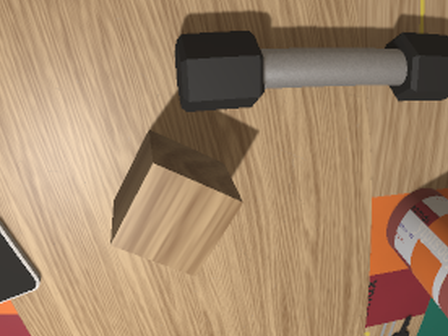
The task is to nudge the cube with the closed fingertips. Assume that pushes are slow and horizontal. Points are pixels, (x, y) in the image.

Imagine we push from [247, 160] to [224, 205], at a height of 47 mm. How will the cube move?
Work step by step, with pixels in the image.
In the image, it goes mostly down.
The center of mass is at [171, 201]. Projected to the push's height, it's at [174, 215].
The push's line passes right of the center of mass.
Pushing down, right of the center of mass, turns it clockwise.
Answer: It slides, and turns clockwise by about 20° (seen from above).
